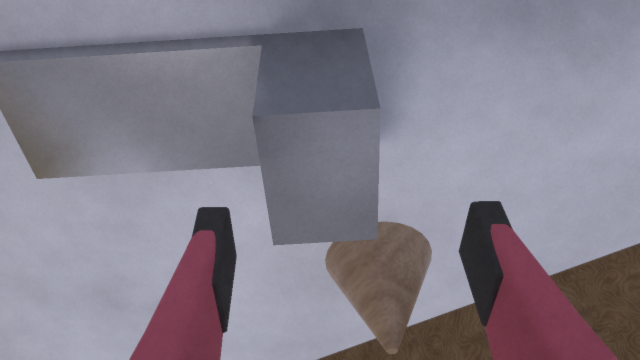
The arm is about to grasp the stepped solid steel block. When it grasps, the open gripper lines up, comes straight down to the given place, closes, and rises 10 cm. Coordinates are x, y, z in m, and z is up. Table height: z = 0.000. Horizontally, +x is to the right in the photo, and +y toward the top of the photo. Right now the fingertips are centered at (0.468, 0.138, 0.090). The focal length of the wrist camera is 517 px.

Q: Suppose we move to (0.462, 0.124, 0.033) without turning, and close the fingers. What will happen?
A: It's held firmly, and lifts cleanly.
